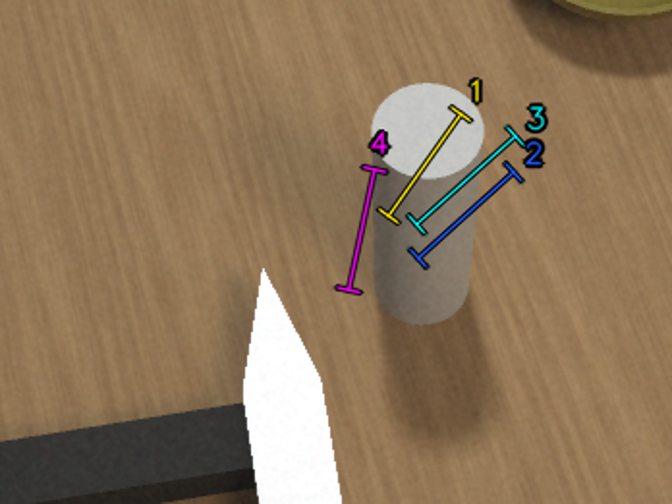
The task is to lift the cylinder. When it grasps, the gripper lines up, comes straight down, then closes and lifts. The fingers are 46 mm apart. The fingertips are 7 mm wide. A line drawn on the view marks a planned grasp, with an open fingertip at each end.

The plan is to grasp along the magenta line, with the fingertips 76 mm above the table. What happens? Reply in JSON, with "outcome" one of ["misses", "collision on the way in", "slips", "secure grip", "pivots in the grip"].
{"outcome": "collision on the way in"}
